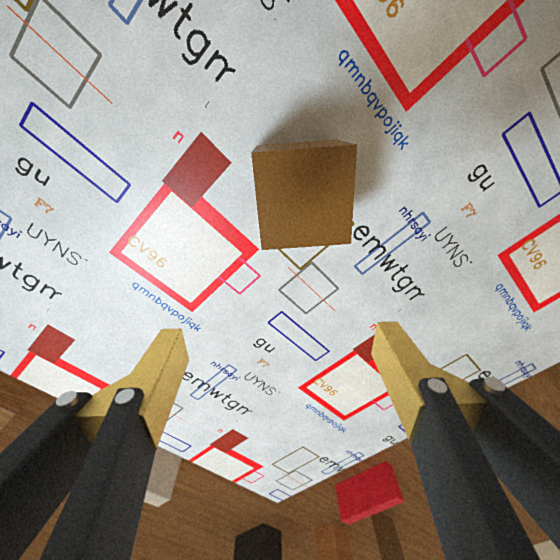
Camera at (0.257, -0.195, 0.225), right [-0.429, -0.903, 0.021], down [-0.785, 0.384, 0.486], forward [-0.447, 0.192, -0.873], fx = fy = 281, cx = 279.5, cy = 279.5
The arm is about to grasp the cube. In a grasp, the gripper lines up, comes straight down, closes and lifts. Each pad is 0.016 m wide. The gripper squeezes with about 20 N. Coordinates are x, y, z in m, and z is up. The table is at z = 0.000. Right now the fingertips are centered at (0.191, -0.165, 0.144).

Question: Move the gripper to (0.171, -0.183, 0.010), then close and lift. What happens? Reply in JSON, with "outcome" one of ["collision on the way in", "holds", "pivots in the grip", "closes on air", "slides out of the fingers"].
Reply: {"outcome": "closes on air"}
